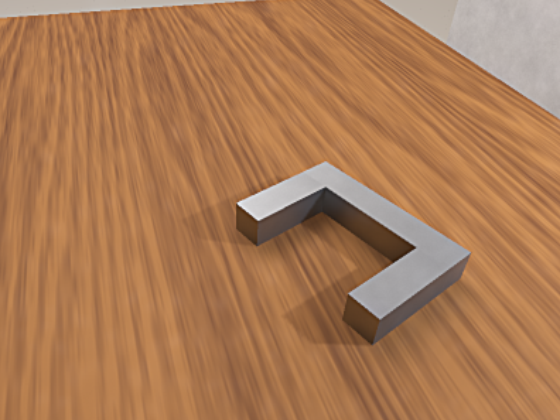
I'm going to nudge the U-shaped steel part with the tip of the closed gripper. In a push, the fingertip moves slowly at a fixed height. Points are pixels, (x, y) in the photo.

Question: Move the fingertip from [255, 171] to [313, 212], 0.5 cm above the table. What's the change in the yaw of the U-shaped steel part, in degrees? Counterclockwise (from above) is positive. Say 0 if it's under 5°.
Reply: 0
